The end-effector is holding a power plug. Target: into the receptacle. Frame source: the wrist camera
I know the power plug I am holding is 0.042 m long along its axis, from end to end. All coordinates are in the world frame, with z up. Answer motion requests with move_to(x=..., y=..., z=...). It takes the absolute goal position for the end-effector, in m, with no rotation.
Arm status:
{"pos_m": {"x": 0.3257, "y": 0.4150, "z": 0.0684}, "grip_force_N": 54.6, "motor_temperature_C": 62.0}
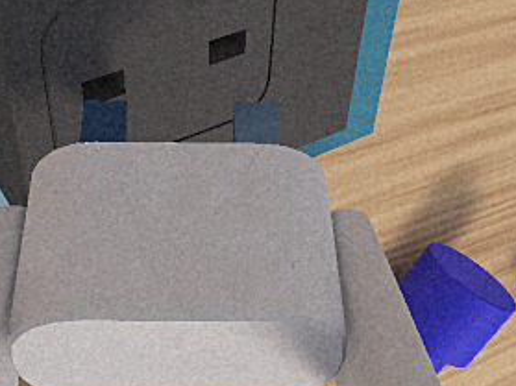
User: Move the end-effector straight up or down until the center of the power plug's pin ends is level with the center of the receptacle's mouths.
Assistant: move_to(x=0.3257, y=0.4150, z=0.0597)

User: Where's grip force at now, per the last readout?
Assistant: 54.6 N

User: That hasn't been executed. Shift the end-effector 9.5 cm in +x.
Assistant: move_to(x=0.4207, y=0.4150, z=0.0684)
